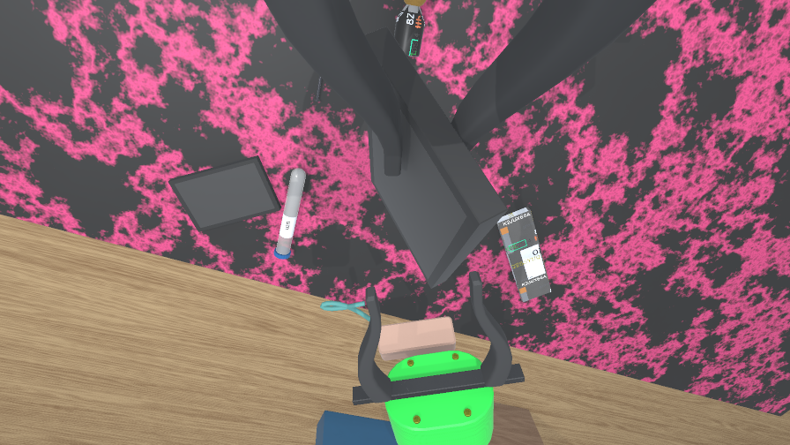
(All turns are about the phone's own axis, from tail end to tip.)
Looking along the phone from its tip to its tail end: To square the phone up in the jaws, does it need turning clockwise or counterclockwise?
Counterclockwise

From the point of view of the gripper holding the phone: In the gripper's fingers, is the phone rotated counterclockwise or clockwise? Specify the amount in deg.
Counterclockwise, 28°
